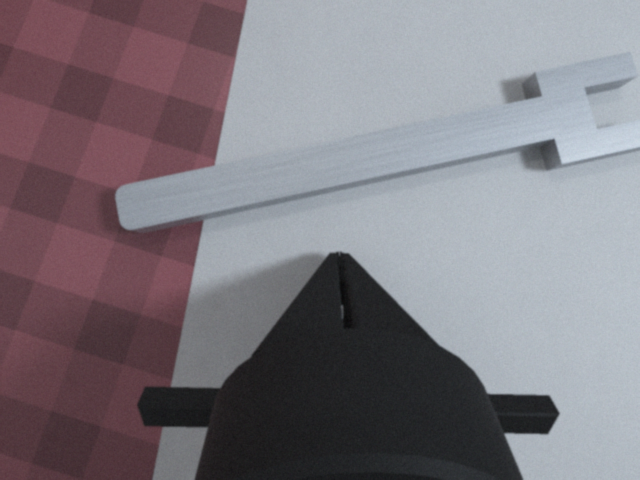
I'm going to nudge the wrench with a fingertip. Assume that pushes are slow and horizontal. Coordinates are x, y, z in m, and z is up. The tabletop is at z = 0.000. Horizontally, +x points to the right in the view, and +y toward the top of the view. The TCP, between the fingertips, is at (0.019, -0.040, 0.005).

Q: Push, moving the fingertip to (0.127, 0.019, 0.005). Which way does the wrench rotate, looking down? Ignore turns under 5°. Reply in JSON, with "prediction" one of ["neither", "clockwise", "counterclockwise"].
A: {"prediction": "counterclockwise"}

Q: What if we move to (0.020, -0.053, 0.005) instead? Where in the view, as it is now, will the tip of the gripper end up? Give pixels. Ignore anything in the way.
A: (340, 297)
